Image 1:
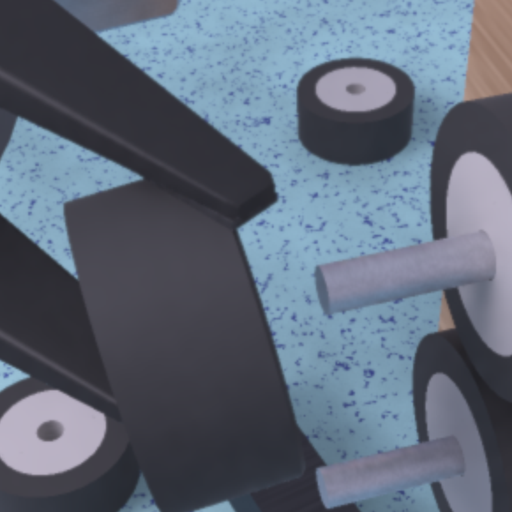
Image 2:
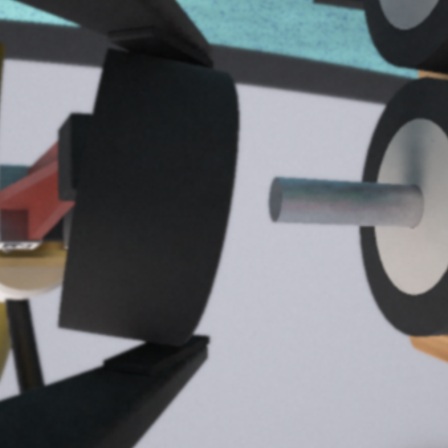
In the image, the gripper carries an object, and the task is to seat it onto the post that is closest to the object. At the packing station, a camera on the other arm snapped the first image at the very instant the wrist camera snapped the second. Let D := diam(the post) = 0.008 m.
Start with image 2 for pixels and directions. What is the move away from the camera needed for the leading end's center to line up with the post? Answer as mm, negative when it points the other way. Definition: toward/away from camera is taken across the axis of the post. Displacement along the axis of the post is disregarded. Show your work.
Image 2: leading end at (200, 208), post at (275, 199)
Image 1: leading end at (255, 319), post at (322, 290)
Let g be the gap along the axis, d the offset away from image 2's camera, and s the offset downward in image 2
s ≈ 2.3 mm
In image 2 it looks 13.2 mm out along the axis: 0.96 g + 0.29 d = 13.2
In image 1 it looks 2.1 mm across the axis (down is positive): 0.7 d - 0.71 s = 2.1
Solving: g = 12.1 mm, d = 5.3 mm
Answer: -5.3

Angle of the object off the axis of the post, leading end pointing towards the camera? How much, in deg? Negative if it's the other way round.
0

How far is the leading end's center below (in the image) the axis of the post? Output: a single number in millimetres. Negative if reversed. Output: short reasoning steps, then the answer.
Leading end at (200, 208), post at (275, 199)
Gap along the axis ≈ 12.1 mm
Pushed straight on, it lands at (266, 211)
Its miss has a component of 12.7 px toward the bottom of the picture
Scale that way ≈ 5.61 px/mm
Offset = 12.7 / 5.61 = 2.3 mm
Answer: 2.3
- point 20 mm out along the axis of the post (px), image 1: (197, 316)
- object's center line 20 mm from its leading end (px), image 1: (127, 359)
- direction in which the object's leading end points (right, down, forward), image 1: [0.95, -0.30, 0.07]
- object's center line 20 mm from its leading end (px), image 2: (90, 188)
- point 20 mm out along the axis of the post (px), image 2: (161, 193)
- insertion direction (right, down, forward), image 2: [0.98, 0.05, 0.20]
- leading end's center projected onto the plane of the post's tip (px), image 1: (332, 302)
